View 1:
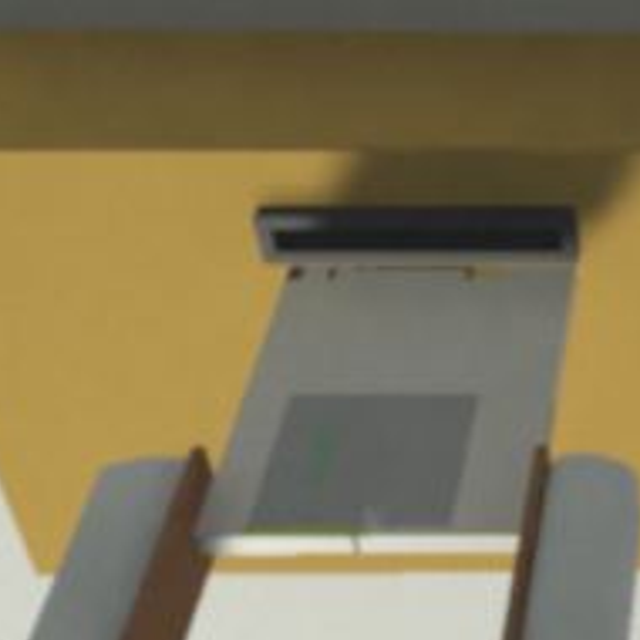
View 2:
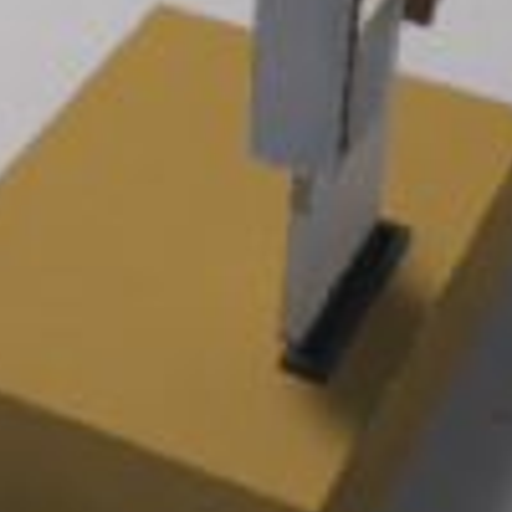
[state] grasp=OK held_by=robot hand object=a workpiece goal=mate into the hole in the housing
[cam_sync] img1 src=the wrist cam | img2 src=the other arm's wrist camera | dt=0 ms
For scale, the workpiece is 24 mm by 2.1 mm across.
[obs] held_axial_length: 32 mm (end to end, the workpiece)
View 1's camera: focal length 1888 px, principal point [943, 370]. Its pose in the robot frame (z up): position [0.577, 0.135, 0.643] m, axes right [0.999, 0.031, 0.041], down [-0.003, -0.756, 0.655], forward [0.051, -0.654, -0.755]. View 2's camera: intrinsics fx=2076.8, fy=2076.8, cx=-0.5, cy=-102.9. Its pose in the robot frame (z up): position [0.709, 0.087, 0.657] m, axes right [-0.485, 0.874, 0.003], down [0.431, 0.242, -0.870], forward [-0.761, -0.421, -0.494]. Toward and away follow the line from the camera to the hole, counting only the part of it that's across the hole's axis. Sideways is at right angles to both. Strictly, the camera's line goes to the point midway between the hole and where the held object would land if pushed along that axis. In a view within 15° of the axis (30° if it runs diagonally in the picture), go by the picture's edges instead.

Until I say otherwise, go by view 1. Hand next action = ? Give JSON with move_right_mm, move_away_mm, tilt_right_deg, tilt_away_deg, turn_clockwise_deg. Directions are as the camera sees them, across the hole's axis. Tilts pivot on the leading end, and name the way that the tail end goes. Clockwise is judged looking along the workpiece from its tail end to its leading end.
{"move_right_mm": -2.1, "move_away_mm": -1.0, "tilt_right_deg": 0, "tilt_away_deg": 0, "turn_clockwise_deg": 0}
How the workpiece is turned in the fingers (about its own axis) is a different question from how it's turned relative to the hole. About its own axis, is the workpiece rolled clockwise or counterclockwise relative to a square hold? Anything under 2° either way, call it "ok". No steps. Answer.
ok
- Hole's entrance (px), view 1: [417, 241]
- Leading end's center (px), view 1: [435, 273]
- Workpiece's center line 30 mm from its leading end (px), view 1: [369, 524]
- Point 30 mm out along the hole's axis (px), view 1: [348, 485]
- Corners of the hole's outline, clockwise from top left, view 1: [269, 228], [560, 228], [563, 253], [275, 253]
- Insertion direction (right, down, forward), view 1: [-0.04, -0.65, 0.75]
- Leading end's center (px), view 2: [329, 276]
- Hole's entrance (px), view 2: [348, 290]
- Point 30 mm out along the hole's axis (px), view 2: [374, 56]
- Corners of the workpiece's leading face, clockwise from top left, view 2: [360, 211], [378, 217], [296, 347], [277, 340]
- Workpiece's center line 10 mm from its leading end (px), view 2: [337, 201]
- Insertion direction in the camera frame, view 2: [0.00, 0.87, 0.49]
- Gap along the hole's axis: 2.4 mm
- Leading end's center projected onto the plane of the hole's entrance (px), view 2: [328, 294]
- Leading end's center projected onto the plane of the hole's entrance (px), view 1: [440, 256]
